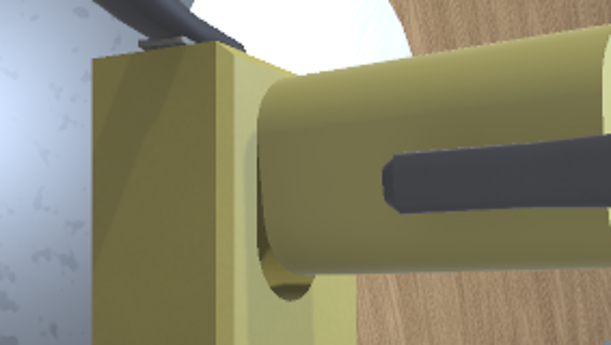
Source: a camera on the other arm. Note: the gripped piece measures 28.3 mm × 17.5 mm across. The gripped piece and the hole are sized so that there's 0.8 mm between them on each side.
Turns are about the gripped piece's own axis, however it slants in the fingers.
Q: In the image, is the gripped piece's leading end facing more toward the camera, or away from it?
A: away

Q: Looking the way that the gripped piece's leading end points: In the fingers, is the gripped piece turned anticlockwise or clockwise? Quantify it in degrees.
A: clockwise, 3°
